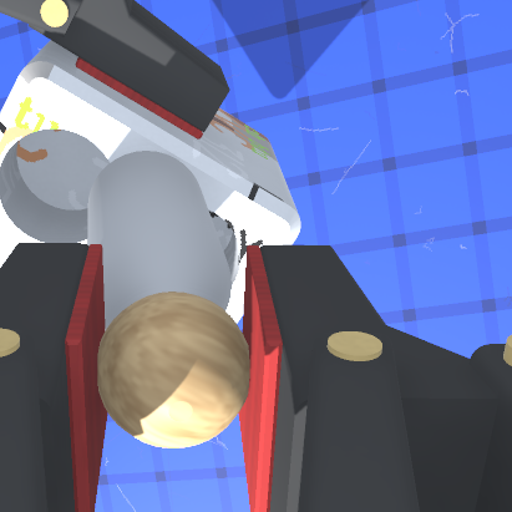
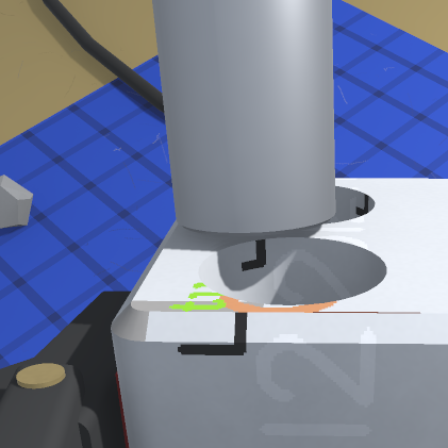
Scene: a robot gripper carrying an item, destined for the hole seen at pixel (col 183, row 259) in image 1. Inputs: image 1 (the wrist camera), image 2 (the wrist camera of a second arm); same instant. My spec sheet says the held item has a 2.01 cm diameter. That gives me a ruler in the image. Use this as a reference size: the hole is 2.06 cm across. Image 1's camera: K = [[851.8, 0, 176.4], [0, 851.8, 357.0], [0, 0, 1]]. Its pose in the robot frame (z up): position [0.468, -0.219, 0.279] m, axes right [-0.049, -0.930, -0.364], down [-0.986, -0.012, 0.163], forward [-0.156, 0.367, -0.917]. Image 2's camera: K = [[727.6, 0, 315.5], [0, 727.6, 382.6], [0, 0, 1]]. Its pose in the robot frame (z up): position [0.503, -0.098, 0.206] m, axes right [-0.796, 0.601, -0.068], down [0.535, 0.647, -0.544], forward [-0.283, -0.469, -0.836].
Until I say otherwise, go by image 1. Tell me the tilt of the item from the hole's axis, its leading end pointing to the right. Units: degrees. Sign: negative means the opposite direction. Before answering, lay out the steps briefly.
Leading end at [145, 207]
50 mm back along its center line: [168, 341]
If it were straight, that would be at [132, 335]
The difference has a component of 36.4 px to the right
At about 8.19 px/mm, that's 36.4 / 8.19 = 4.4 mm
Its back end leans asin(4.4 / 50) = 5° that way, so its leading end points to the left
So: -5
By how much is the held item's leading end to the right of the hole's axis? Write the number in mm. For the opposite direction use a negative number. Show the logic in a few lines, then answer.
Leading end at [145, 207], hole at [183, 259]
Gap along the axis ≈ 1.0 mm
Pushed straight in, it lands at [146, 205]
Its miss has a component of 39.3 px to the left
Scale that way ≈ 5.64 px/mm
Offset = 39.3 / 5.64 = 7.0 mm
So: -7.0
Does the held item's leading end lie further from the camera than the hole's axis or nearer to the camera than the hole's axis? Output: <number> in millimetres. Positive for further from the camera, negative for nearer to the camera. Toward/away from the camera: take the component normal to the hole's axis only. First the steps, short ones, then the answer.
Image 1: leading end at [145, 207], hole at [183, 259]
Image 2: leading end at [256, 218], hole at [301, 202]
Let g be the gap along the axis, d the offset away from image 1's camera, and s the offset to the right in image 1
s ≈ -7.0 mm
In image 1 it looks -9.1 mm out along the axis: 0.36 g + 0.93 d + 0.06 s = -9.1
In image 2 it looks -1.9 mm out along the axis: 0.96 g + 0.12 d + 0.24 s = -1.9
Solving: g = 1.0 mm, d = -9.7 mm
So: -9.7
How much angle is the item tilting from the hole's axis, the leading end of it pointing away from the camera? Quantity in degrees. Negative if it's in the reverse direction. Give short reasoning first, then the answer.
If it were straight, the item would be seen about 18° from end-on
It's seen about 19° from end-on
Its back end leans 19 - 18 = 1° further from the camera, so its leading end points nearer to the camera
So: -1
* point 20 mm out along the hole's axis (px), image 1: [184, 305]
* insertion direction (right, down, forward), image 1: [0.00, -0.47, 0.88]
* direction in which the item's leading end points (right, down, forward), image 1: [-0.09, -0.48, 0.87]
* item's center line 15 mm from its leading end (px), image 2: [248, 91]
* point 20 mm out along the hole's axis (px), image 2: [299, 45]
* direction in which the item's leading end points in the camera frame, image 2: [0.03, 0.91, 0.42]
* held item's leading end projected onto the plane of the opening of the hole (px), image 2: [256, 226]
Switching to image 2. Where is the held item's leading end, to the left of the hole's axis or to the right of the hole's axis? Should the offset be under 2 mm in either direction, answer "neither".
left
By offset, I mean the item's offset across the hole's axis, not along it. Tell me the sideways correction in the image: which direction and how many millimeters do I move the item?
Right, 6.0 mm
